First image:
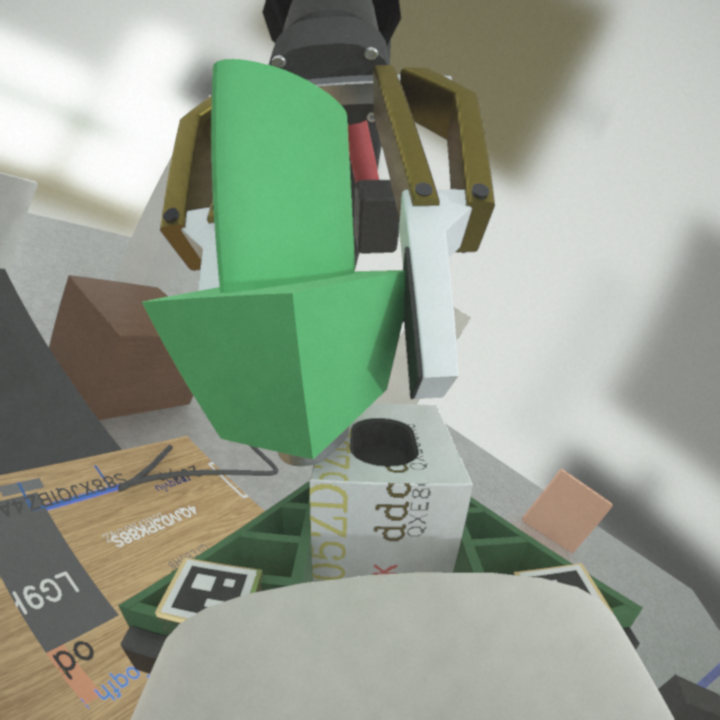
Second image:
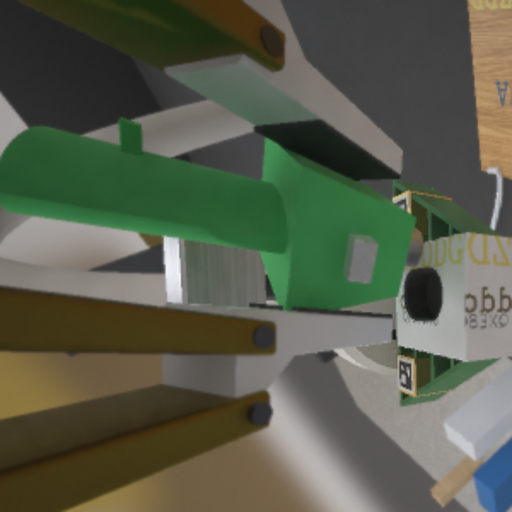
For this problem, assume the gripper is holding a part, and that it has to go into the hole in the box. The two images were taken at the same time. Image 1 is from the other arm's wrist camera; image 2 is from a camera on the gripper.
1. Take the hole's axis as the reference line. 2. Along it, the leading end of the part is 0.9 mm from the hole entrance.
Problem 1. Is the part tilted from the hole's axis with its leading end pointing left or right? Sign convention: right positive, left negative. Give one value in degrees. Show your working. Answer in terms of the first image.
Leading end at [315, 444]
50 mm back along its center line: [297, 230]
If it were straight, that would be at [320, 229]
The difference has a component of 23.0 px left
At about 4.65 px/mm, that's 23.0 / 4.65 = 4.9 mm
Its tail end leans asin(4.9 / 50) = 6° that way, so its leading end points right
=> 6
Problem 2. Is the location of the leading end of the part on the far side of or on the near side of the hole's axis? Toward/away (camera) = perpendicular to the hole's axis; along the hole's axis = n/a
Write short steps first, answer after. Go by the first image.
The first image: leading end at [315, 444], hole at [383, 439]
The second image: leading end at [408, 243], hole at [421, 294]
Let g be the gap along the axis, d the offset away from the first image's camera, and s the offset to the right in the first image
s ≈ -16.8 mm
In the first image it looks -2.6 mm out along the axis: 0.89 g + 0.45 d + 0.04 s = -2.6
In the second image it looks 3.8 mm out along the axis: 0.89 g - 0.45 d - 0.01 s = 3.8
Solving: g = 1.0 mm, d = -6.2 mm
=> near side
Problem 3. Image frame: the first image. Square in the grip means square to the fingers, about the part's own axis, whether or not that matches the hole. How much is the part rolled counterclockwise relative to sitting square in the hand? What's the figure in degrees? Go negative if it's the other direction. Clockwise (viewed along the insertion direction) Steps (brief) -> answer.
Across its leading end, its midline runs from [295, 440] to [336, 448]
Square in the fingers, that would run from [292, 445] to [339, 443]
So it's rolled about 23° clockwise
=> -23
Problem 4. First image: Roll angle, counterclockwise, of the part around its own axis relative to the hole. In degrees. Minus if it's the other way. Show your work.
Across its leading end, its midline runs from [295, 440] to [336, 448]
Matched to the hole, that would run from [292, 445] to [339, 443]
So it's rolled about 23° clockwise
=> -23
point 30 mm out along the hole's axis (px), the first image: [391, 323]
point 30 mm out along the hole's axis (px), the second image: [324, 293]
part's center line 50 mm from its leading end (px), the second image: [224, 205]
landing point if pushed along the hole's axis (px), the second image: [411, 243]
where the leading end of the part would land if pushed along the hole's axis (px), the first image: [315, 447]
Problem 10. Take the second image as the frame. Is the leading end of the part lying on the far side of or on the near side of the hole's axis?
far side
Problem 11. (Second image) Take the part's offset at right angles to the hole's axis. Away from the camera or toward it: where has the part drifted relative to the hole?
Away from it
